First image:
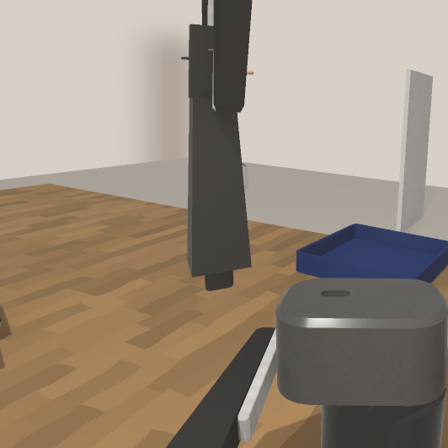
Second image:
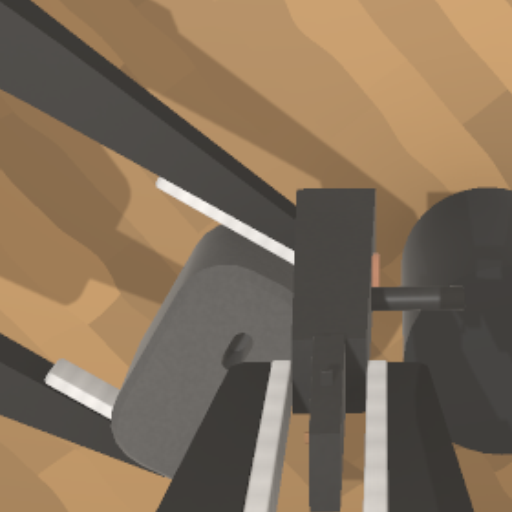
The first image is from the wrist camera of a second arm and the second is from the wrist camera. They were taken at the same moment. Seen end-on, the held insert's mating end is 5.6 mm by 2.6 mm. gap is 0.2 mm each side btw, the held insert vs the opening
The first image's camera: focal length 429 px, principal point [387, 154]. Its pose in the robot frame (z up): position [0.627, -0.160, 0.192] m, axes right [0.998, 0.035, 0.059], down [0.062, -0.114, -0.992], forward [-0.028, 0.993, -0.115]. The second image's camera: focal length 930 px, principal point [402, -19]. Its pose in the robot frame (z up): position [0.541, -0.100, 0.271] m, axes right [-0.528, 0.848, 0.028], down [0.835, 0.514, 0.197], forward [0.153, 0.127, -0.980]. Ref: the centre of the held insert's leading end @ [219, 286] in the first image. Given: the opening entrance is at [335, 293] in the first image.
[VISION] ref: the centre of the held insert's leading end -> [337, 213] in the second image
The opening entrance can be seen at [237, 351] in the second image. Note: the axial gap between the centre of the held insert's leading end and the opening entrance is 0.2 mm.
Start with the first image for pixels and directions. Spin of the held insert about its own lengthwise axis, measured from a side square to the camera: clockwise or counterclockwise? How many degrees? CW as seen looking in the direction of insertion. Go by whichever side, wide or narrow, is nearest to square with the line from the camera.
counterclockwise, 7°
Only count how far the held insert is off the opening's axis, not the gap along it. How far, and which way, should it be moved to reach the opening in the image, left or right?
23 mm right
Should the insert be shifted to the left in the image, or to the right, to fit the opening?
It should be shifted to the right.
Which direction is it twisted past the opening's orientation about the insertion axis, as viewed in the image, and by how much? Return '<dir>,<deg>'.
counterclockwise,30
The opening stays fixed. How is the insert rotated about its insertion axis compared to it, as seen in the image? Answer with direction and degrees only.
counterclockwise 30 degrees
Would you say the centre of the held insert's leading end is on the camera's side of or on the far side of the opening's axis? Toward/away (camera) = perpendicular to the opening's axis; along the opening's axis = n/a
far side
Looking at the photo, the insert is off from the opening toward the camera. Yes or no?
No
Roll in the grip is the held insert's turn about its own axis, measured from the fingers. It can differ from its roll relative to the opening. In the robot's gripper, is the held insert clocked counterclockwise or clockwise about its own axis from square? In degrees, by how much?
0°
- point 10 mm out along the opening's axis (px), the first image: [335, 245]
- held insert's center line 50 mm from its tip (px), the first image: [210, 40]
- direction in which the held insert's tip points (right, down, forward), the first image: [-0.01, 0.99, 0.12]
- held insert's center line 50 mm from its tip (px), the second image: [325, 451]
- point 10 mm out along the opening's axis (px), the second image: [227, 394]
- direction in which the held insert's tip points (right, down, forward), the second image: [-0.05, -0.15, 0.99]
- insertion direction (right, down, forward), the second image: [-0.05, -0.15, 0.99]
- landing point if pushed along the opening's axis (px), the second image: [337, 213]
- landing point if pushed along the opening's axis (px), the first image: [219, 287]
